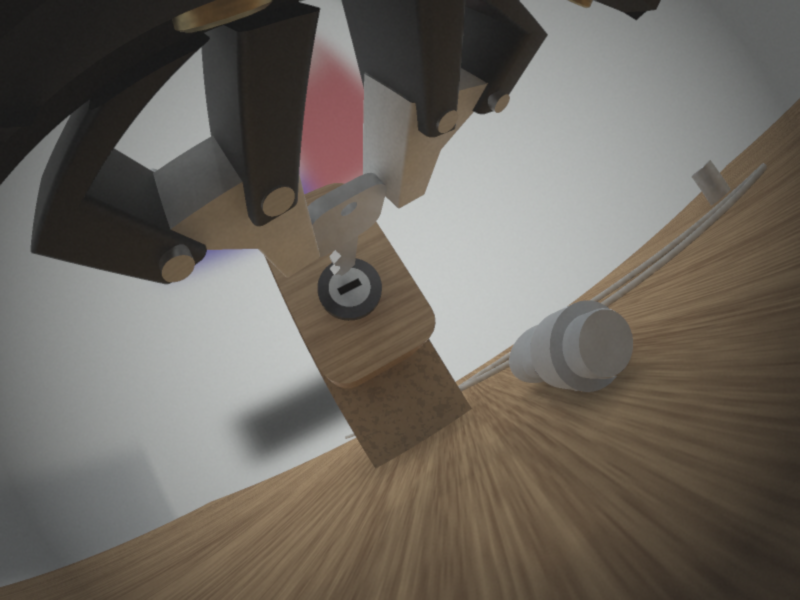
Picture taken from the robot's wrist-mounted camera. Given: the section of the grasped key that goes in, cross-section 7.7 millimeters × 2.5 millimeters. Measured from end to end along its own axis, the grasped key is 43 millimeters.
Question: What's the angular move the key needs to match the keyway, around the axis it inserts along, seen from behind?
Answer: 8 degrees clockwise
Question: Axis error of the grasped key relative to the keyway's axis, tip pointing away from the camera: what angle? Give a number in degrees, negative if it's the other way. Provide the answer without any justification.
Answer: 4
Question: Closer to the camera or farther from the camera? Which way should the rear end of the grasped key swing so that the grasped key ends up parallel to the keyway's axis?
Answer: farther
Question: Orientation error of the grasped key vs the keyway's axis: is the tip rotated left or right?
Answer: left
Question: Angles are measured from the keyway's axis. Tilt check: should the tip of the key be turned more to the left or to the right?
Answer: right
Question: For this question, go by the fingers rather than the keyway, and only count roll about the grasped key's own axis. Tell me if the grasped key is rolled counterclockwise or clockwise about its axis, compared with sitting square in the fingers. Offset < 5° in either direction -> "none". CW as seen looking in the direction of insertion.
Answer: none
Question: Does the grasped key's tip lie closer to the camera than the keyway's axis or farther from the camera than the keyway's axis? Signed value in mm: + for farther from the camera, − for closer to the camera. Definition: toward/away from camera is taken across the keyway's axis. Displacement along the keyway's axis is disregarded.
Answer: 3.7
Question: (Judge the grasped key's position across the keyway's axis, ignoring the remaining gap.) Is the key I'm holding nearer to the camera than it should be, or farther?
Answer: It's farther than it should be.
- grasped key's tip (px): [342, 271]
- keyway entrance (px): [349, 286]
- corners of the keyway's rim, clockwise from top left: [336, 288], [358, 277], [362, 284], [340, 295]
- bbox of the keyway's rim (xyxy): [336, 277, 362, 295]
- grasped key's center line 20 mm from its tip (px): [342, 244]
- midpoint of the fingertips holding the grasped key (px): [342, 210]
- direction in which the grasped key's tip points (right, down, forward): [-0.18, 0.26, 0.95]
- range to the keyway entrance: 10.3 cm
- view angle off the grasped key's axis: 21°
